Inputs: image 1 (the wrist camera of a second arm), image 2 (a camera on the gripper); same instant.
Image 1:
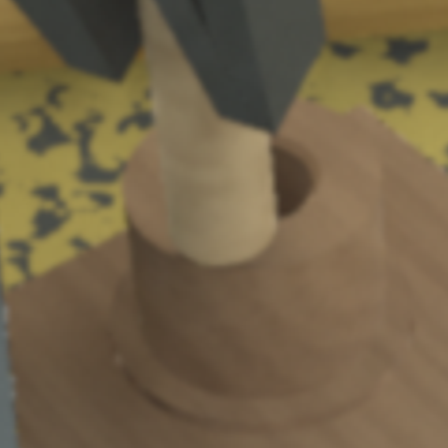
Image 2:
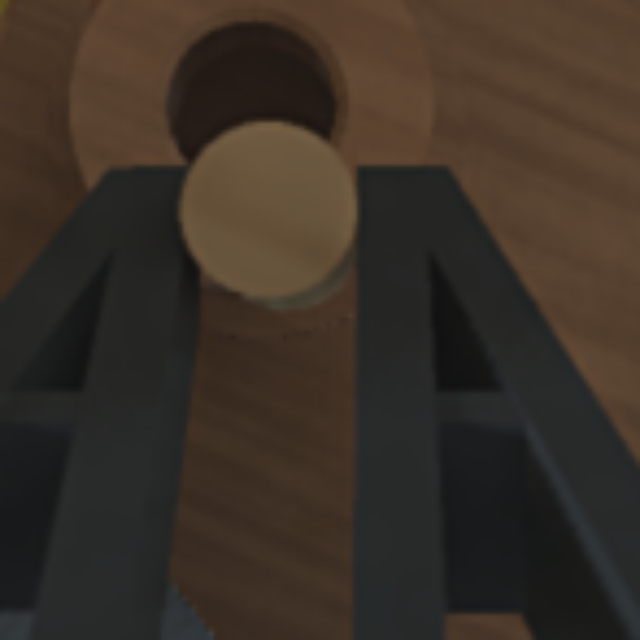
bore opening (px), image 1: (251, 178)
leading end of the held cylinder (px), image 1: (223, 226)
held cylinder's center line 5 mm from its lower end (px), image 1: (216, 167)
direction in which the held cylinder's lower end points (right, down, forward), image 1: [0.07, 0.72, 0.70]
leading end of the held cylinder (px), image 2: (287, 238)
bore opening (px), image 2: (250, 104)
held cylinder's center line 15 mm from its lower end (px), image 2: (278, 224)
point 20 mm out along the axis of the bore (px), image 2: (236, 57)
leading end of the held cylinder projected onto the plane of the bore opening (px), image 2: (287, 240)
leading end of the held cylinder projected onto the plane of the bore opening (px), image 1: (225, 246)

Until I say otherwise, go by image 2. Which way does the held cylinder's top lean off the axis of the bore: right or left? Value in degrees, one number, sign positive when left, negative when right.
0

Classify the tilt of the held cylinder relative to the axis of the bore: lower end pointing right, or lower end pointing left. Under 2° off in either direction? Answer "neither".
neither

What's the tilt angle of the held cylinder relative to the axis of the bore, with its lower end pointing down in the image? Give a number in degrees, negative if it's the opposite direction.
-1

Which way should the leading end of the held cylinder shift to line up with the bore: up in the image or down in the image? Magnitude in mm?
up, 6 mm

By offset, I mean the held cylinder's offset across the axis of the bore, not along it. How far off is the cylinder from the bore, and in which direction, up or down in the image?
6 mm down

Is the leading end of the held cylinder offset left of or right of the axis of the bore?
right

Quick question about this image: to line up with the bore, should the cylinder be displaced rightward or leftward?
It should be displaced leftward.

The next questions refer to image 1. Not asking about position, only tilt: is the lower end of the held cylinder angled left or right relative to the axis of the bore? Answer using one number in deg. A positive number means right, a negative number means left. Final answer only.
1
